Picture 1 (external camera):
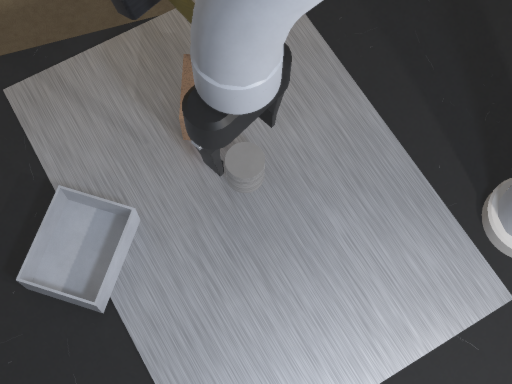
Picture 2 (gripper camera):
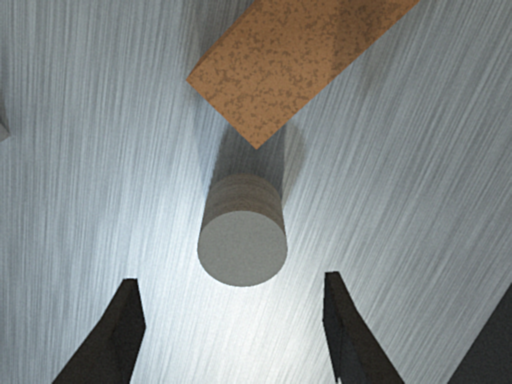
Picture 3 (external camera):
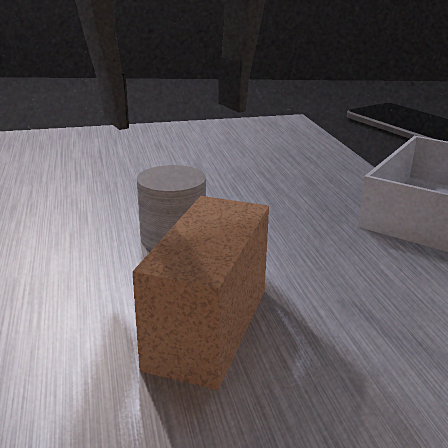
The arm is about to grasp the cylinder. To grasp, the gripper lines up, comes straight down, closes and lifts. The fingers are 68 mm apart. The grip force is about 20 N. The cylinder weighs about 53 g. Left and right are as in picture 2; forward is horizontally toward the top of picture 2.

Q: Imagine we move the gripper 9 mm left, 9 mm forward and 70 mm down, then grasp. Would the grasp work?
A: Yes.
